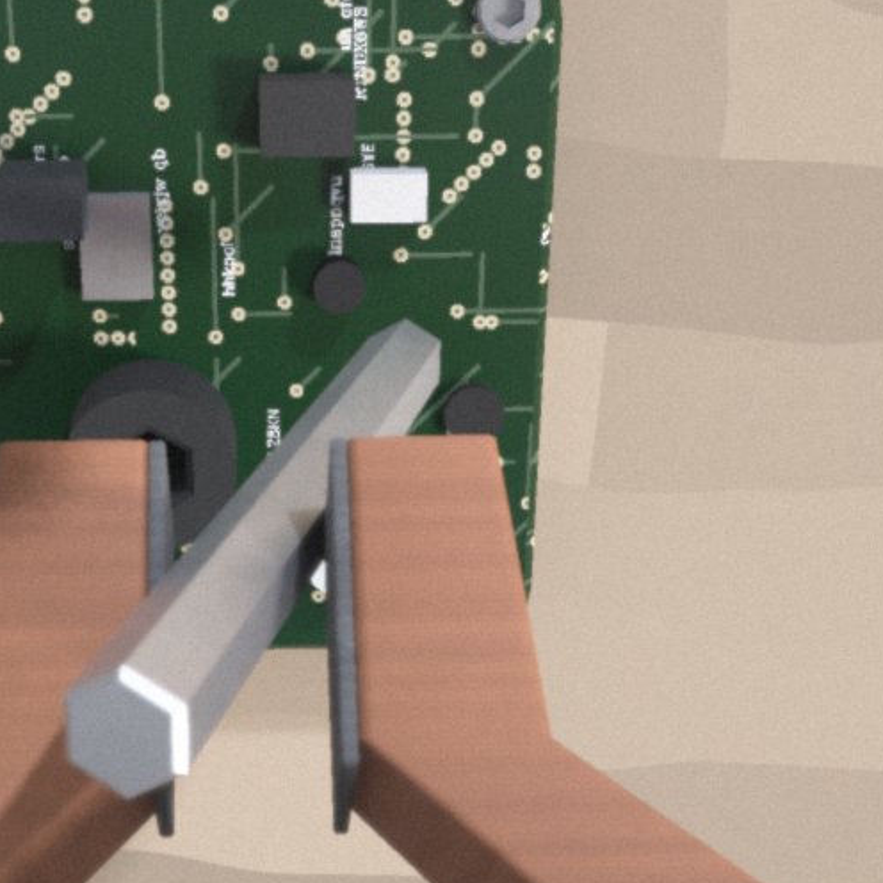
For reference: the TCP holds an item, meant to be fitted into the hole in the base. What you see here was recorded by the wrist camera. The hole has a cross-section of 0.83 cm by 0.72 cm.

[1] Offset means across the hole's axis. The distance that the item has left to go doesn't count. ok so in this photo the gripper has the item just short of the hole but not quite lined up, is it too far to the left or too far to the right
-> too far to the right

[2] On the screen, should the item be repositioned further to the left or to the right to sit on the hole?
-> It should be repositioned further to the left.

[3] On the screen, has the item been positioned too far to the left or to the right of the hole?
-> It has been positioned too far to the right.

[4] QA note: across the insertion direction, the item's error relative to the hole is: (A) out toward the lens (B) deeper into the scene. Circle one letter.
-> A

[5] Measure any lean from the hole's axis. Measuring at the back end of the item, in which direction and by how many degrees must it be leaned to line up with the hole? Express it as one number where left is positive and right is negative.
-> -14.4°

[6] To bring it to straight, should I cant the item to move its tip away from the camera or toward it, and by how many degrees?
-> Tip toward the camera, 4.6°
